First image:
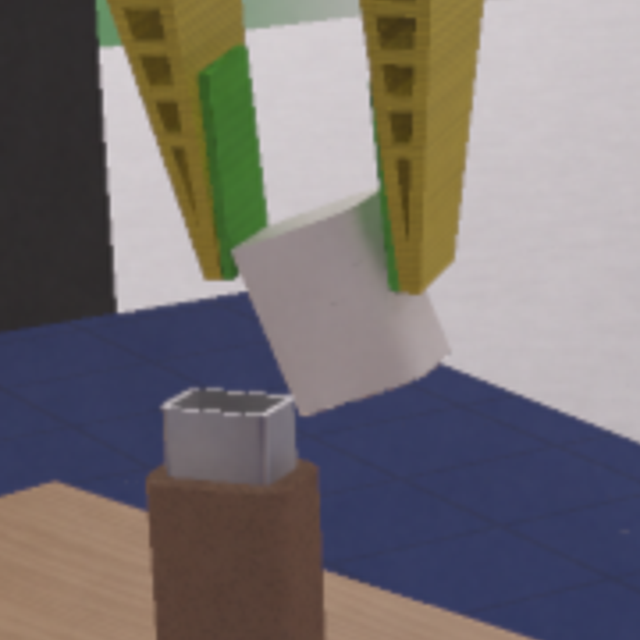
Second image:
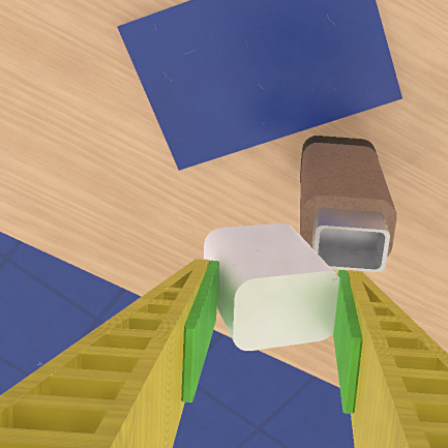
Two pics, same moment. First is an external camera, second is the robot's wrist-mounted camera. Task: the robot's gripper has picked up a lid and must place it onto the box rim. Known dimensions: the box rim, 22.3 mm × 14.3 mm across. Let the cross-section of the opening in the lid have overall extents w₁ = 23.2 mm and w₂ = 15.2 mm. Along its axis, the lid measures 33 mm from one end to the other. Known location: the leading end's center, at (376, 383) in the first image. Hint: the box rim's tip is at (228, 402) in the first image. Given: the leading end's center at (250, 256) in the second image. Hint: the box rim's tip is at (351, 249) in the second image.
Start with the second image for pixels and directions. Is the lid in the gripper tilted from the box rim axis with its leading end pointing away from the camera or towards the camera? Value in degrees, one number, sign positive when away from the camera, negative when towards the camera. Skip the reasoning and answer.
2
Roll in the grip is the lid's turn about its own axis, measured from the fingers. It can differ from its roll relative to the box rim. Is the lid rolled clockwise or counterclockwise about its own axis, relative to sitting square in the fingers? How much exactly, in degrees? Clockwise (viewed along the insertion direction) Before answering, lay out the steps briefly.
Across its leading end, its midline runs from (203, 260) to (294, 252)
Square in the fingers, that would run from (203, 260) to (294, 253)
So it's rolled about 1° counterclockwise
Answer: counterclockwise, 1°
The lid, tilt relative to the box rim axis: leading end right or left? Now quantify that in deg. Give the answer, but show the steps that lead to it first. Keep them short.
Leading end at (250, 256)
30 mm back along its center line: (284, 304)
If it were straight, that would be at (240, 311)
The difference has a component of 42.7 px right
At about 3.98 px/mm, that's 42.7 / 3.98 = 10.7 mm
Its back end leans asin(10.7 / 30) = 21° that way, so its leading end points left
Answer: left, 21°
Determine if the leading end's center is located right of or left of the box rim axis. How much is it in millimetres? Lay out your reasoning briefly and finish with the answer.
Leading end at (250, 256), box rim at (351, 249)
Gap along the axis ≈ 5.3 mm
Pushed straight on, it lands at (251, 248)
Its miss has a component of 99.3 px left
Scale that way ≈ 3.32 px/mm
Offset = 99.3 / 3.32 = 29.9 mm
Answer: left, 29.9 mm
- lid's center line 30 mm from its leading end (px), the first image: (313, 234)
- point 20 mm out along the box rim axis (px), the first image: (222, 298)
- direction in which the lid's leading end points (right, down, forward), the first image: [0.38, 0.90, 0.23]
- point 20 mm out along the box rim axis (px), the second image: (356, 282)
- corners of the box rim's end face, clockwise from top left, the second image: (316, 224), (390, 230), (384, 272), (312, 267)
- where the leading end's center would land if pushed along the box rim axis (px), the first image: (377, 411)
